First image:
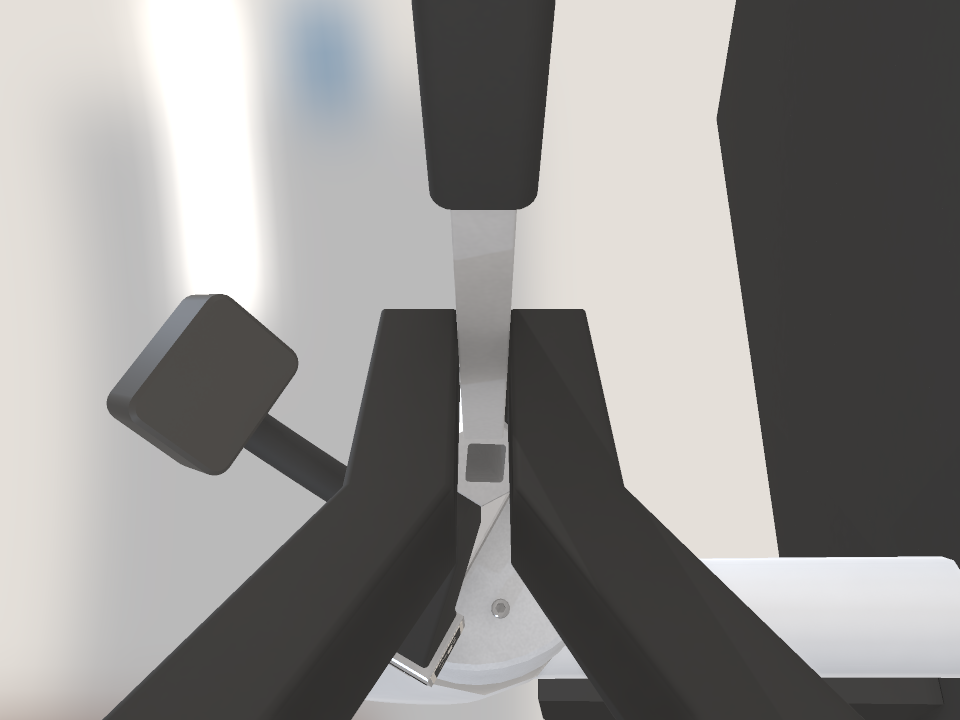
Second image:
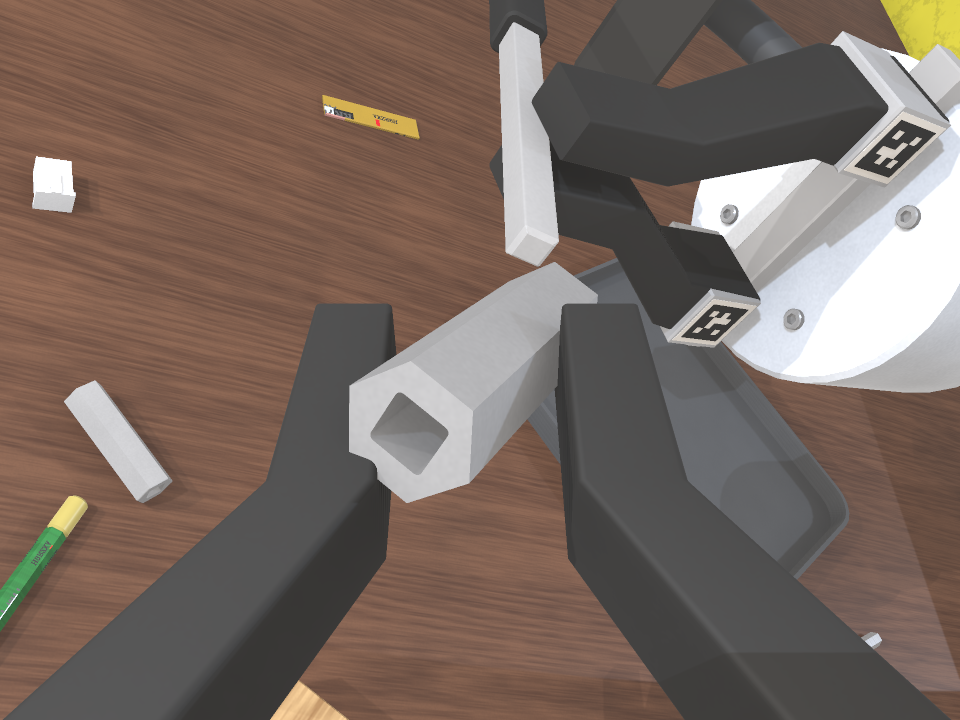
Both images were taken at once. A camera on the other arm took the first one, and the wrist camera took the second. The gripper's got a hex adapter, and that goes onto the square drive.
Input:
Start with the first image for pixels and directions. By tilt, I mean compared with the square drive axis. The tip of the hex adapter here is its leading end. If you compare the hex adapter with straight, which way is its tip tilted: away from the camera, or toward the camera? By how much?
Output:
Toward the camera, 33 degrees
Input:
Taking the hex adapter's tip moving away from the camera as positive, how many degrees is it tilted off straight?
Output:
-33°
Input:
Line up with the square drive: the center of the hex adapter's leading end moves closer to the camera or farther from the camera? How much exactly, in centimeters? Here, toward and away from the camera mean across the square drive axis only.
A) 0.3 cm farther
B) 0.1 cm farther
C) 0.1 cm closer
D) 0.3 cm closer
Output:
A
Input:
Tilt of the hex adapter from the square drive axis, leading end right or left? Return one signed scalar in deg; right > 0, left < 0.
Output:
12
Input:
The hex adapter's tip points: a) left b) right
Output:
b
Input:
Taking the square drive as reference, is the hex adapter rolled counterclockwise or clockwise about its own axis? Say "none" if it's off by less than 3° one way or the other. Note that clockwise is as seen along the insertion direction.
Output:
none
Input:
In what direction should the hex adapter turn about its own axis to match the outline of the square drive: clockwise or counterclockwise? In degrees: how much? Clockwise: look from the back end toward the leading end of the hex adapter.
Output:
Clockwise, 1°
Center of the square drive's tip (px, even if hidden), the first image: [483, 421]
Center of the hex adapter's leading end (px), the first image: [485, 463]
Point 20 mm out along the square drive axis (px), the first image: [483, 460]
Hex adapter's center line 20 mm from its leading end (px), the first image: [464, 436]
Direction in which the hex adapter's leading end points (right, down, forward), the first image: [0.20, 0.15, -0.97]
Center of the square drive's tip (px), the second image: [532, 249]
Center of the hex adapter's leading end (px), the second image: [551, 313]
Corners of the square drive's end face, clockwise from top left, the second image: [526, 231], [555, 244], [537, 267], [509, 254]
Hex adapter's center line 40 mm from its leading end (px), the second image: [442, 405]
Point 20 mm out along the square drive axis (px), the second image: [538, 340]
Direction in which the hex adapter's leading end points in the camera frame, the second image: [0.36, -0.29, 0.88]
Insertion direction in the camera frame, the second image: [0.00, -0.72, 0.69]
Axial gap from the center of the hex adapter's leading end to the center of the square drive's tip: 1.3 cm
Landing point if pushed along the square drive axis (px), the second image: [546, 258]
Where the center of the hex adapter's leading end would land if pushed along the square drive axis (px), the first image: [485, 438]
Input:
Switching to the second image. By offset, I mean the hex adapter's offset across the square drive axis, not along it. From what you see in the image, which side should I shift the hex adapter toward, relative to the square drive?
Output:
The left
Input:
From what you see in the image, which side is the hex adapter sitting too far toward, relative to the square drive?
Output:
The right
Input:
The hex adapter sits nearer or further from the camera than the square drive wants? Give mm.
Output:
Further, 2 mm.
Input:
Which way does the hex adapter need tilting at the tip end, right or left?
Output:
Left
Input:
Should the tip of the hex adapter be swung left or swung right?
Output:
It should be swung left.
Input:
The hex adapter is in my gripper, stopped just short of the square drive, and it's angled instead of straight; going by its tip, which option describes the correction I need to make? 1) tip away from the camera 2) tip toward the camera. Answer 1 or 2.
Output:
2
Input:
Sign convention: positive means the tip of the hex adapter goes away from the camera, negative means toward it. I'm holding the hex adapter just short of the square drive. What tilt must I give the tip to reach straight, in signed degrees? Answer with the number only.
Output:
-30
